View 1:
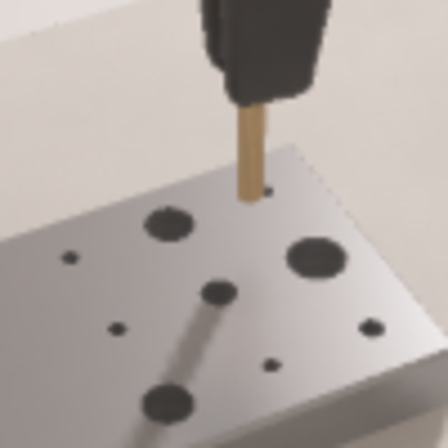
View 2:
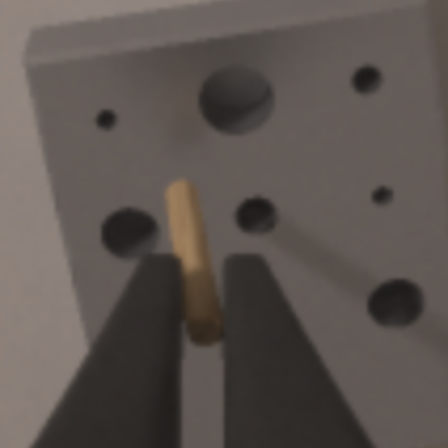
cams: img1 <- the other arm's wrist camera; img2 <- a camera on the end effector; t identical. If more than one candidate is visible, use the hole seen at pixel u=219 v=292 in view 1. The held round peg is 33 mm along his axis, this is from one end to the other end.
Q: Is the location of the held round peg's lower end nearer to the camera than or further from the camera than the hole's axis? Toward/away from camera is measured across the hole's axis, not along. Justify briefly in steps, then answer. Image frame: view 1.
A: View 1: leading end at [250, 196], hole at [219, 292]
View 2: leading end at [181, 192], hole at [256, 216]
Let g be the gap along the axis, d the offset away from view 1's camera, and s the offset to the right in view 1
s ≈ 4.5 mm
In view 1 it looks 15.1 mm out along the axis: 0.71 g + 0.7 d - 0.01 s = 15.1
In view 2 it looks -9.3 mm across the axis (right is positive): -0.92 d + 0.4 s = -9.3
Solving: g = 9.4 mm, d = 12.1 mm
So: Further

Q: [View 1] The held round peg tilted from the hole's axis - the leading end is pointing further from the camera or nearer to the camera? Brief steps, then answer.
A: If it were straight, the held round peg would be seen about 48° from end-on
It's seen about 42° from end-on
Its rear end leans 48 - 42 = 6° nearer to the camera, so its leading end points further from the camera
So: Further

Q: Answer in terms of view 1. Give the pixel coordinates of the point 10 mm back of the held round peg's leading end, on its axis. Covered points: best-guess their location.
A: [251, 152]

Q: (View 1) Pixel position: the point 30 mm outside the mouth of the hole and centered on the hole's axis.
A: [220, 146]

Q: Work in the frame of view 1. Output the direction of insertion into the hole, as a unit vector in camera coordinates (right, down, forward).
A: [-0.02, 0.69, 0.73]

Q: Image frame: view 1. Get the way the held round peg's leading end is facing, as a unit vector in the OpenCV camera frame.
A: [-0.02, 0.61, 0.79]

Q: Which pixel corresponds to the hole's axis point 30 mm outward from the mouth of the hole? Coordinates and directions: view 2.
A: [264, 331]

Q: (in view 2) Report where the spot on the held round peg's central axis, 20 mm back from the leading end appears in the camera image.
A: [195, 273]

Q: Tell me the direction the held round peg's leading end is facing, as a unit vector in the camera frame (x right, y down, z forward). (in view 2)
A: [-0.10, -0.26, 0.96]

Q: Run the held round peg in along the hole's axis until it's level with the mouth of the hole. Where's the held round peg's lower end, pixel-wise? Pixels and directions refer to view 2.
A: [182, 162]

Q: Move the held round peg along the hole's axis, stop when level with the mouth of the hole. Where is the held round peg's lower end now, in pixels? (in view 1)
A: [248, 239]

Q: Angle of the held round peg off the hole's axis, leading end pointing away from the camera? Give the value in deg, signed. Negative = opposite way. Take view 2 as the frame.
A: -2
